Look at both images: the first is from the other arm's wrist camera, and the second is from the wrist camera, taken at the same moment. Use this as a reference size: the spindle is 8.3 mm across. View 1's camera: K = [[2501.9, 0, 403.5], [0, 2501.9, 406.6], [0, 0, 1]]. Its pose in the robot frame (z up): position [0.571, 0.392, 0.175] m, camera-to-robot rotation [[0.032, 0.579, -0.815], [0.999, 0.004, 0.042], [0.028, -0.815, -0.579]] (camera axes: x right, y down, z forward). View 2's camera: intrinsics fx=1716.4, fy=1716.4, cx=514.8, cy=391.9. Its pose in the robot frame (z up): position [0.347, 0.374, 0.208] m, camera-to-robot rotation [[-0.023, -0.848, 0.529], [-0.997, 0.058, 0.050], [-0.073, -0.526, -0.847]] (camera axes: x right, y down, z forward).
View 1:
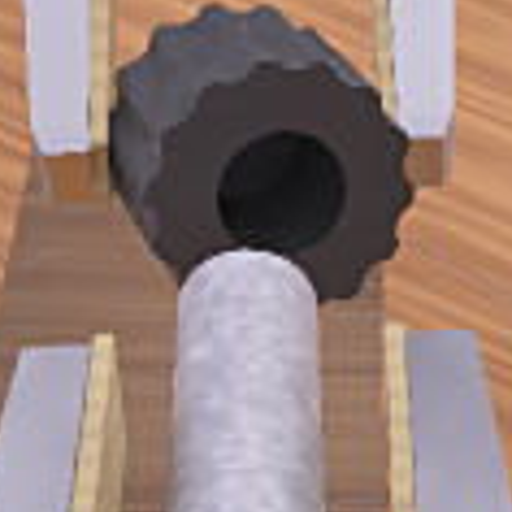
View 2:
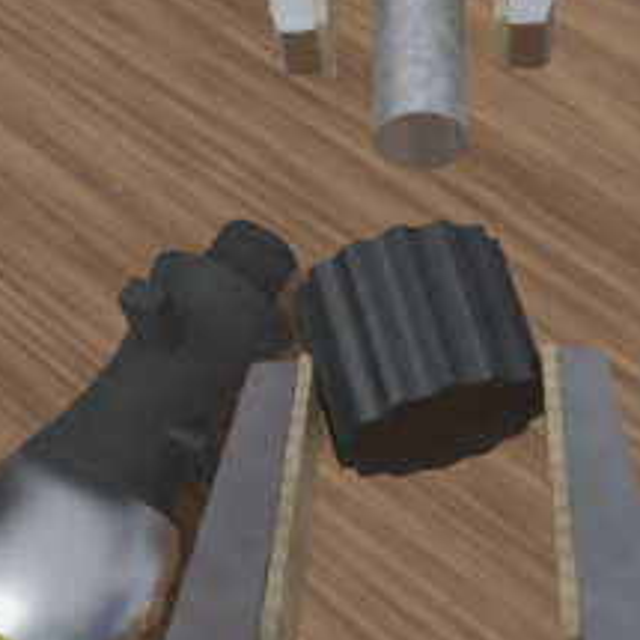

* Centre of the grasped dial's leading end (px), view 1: (282, 194)
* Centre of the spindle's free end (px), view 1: (247, 310)
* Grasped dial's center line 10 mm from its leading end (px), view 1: (244, 147)
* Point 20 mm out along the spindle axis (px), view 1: (249, 154)
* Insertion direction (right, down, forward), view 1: [0.05, 0.55, -0.83]
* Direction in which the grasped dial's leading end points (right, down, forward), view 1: [0.30, 0.40, -0.87]
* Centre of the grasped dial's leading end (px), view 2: (396, 277)
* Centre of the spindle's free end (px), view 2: (420, 142)
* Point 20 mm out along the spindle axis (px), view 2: (423, 335)
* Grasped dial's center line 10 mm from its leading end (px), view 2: (430, 383)
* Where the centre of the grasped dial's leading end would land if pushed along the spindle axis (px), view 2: (396, 143)
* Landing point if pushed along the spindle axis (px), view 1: (283, 308)
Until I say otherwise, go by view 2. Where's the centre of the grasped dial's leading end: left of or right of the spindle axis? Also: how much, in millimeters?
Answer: Left, 2.2 mm
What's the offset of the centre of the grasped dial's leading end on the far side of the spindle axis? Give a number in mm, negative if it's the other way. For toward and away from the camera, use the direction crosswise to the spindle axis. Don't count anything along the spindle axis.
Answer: 0.1
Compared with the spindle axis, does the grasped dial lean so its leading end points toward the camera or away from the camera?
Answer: Toward
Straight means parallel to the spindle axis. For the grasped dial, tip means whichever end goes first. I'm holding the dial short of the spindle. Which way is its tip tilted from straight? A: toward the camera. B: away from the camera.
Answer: A
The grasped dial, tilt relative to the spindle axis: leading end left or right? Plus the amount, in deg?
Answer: Left, 16°
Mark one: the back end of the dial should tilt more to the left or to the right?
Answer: left
